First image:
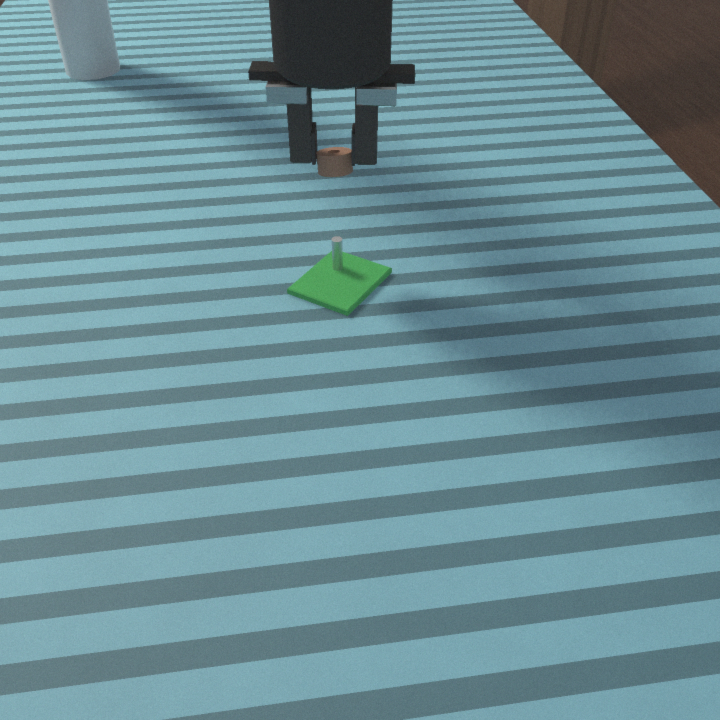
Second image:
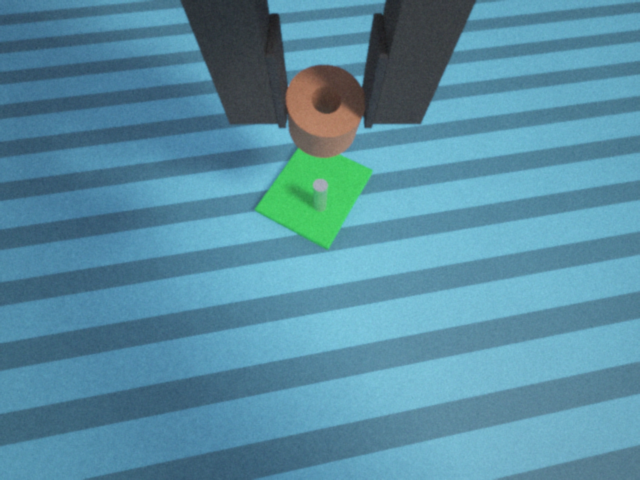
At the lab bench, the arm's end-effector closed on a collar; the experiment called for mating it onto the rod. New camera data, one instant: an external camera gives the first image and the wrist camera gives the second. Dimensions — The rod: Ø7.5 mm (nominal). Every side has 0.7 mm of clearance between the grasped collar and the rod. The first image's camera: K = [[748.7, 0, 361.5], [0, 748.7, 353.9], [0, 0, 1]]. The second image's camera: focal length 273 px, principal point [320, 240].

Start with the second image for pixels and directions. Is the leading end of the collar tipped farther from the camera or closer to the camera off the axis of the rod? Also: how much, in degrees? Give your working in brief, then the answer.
Leading end at [322, 126]
10 mm back along its center line: [325, 107]
If it were straight, that would be at [323, 102]
The difference has a component of 4.9 px closer to the camera
At about 2.56 px/mm, that's 4.9 / 2.56 = 1.9 mm
Its rear end leans asin(1.9 / 10) = 11° that way, so its leading end points farther from the camera
Final answer: 11 deg farther

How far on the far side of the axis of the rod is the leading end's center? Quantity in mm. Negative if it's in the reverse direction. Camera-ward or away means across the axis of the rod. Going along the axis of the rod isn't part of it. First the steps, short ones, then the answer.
The second image: leading end at [322, 126], rod at [320, 185]
The first image: leading end at [335, 172], rod at [336, 239]
Let g be the gap along the axis, d the offset away from the second image's camera, and s the offset to the right in the second image
s ≈ 0.1 mm
In the second image it looks 19.5 mm out along the axis: 0.51 g + 0.86 d = 19.5
In the first image it looks 43.4 mm out along the axis: 0.85 g - 0.53 d + 0.06 s = 43.4
Solving: g = 47.6 mm, d = -5.5 mm
Final answer: -5.5
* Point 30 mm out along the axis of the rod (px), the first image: [335, 200]
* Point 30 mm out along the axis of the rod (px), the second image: [321, 146]
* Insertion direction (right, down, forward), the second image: [-0.01, 0.34, 0.94]
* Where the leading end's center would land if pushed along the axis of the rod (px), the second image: [320, 195]
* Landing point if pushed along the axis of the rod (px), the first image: [337, 234]

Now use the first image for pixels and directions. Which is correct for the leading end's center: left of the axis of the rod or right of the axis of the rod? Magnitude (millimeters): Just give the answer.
0.5 mm right
